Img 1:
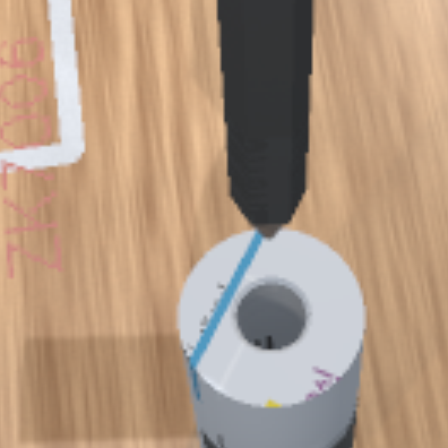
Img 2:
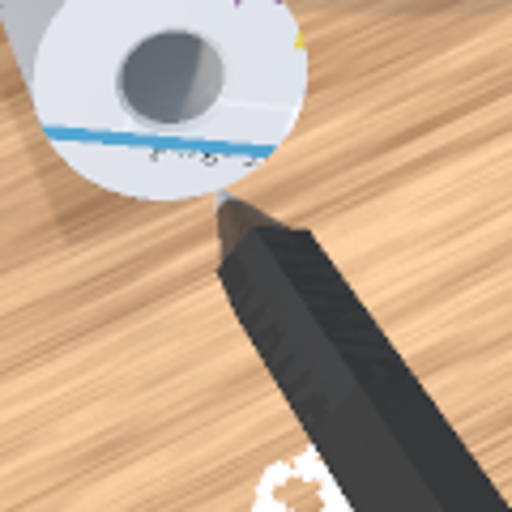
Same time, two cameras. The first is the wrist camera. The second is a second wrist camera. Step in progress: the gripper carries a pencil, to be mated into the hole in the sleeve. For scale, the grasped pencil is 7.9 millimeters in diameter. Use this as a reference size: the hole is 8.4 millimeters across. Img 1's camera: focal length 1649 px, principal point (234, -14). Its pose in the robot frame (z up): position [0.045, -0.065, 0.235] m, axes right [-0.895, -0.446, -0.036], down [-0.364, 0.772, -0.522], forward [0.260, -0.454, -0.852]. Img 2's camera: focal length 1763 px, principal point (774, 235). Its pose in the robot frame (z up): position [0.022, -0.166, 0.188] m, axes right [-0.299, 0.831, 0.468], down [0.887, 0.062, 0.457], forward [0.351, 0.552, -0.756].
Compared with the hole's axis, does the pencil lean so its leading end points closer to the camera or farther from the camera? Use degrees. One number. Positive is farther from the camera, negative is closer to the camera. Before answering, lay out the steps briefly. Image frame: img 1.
Leading end at (268, 237)
50 mm back along its center line: (266, 28)
If it were straight, that would be at (257, 4)
The difference has a component of 24.1 px closer to the camera
At about 10.34 px/mm, that's 24.1 / 10.34 = 2.3 mm
Its rear end leans asin(2.3 / 50) = 3° that way, so its leading end points farther from the camera
So: 3
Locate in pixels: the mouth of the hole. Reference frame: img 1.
(271, 314)
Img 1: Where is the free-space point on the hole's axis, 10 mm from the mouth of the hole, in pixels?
(269, 284)
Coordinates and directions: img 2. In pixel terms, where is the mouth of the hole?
(175, 80)
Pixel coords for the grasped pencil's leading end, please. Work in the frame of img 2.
(220, 193)
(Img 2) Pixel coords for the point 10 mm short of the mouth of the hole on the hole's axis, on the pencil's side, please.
(201, 129)
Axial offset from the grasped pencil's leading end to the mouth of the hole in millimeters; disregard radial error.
21.1 mm
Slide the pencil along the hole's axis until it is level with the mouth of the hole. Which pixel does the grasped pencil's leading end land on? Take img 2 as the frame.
(162, 84)
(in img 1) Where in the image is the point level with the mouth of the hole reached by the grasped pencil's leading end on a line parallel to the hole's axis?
(271, 306)
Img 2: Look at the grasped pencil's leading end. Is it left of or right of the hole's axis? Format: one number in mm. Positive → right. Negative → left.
-1.0
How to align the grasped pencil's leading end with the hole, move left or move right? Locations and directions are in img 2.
right
